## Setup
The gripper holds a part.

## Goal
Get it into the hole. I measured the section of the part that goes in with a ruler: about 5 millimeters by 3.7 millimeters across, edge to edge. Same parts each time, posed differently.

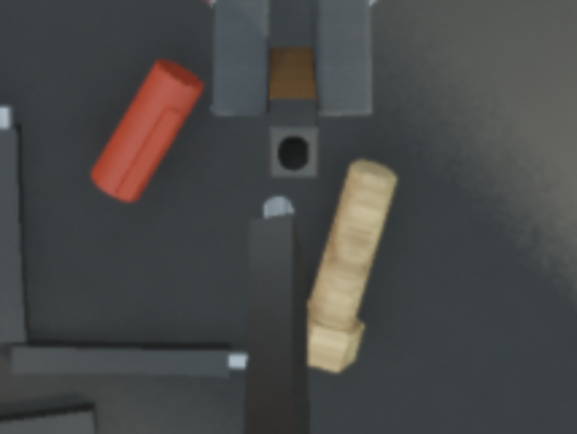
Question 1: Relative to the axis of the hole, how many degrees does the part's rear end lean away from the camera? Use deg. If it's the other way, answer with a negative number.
1
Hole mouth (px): (293, 153)
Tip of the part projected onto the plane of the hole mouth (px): (278, 168)

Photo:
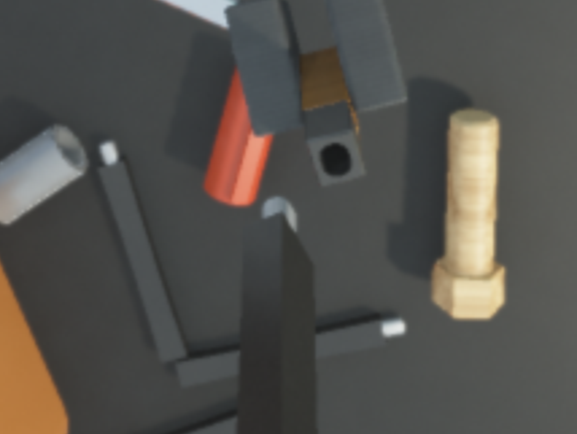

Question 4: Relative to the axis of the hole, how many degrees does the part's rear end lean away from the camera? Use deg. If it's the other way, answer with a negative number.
-1
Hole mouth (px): (335, 160)
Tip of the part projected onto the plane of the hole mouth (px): (277, 166)

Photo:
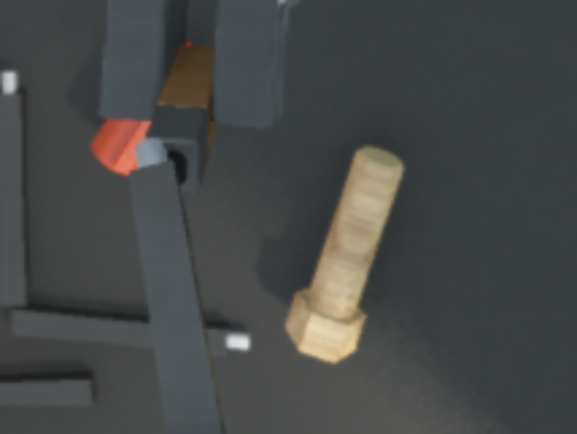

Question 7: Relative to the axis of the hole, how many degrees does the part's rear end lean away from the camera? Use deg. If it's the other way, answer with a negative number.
3
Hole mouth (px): (170, 168)
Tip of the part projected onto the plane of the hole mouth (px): (152, 148)

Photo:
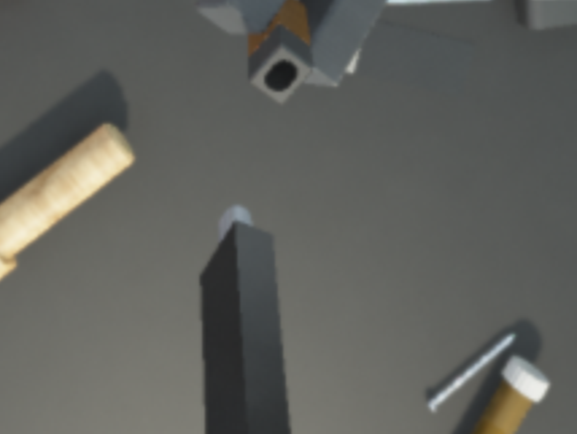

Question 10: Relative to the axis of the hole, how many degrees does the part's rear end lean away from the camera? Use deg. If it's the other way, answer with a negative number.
2
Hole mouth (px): (281, 75)
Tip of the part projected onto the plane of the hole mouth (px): (235, 122)

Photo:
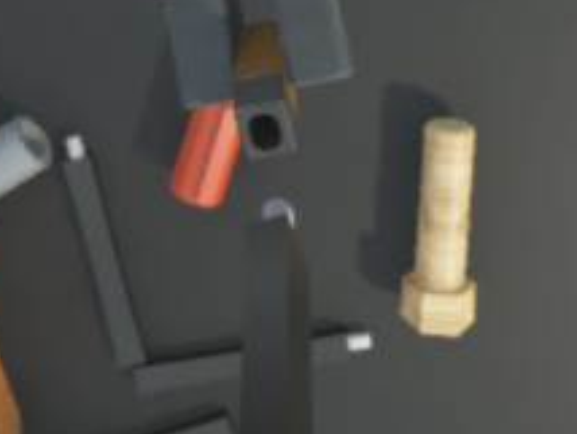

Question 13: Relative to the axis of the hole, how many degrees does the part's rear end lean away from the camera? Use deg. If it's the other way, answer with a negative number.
0
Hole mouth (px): (264, 132)
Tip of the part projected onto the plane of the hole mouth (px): (278, 193)

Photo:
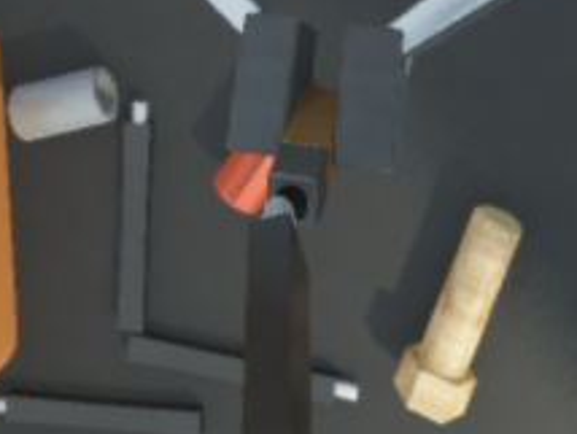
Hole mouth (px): (291, 203)
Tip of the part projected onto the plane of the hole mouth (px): (283, 200)

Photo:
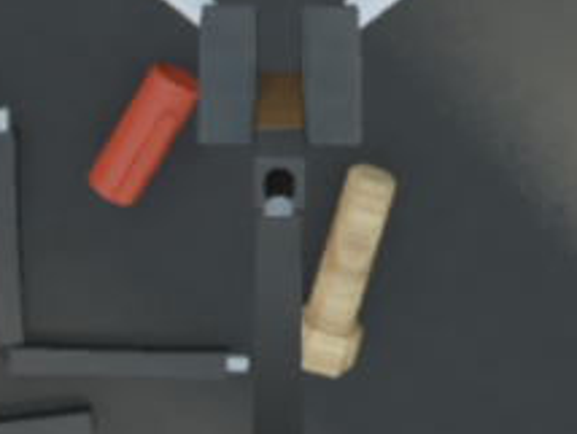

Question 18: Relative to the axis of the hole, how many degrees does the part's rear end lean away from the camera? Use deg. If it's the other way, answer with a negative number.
0
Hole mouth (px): (279, 185)
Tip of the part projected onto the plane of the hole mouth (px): (279, 185)

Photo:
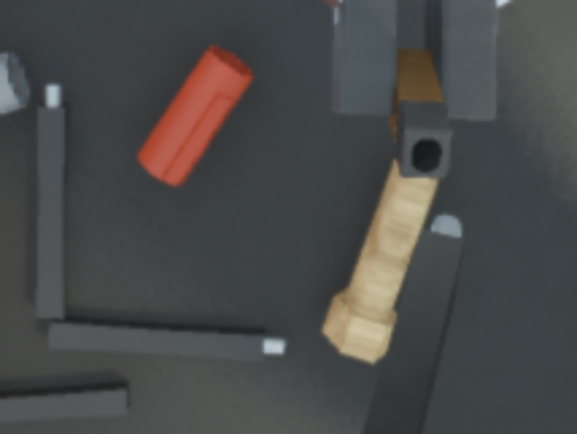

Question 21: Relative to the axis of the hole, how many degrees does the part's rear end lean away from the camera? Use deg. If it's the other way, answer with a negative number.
-5
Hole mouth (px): (426, 155)
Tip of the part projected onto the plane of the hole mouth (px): (431, 164)
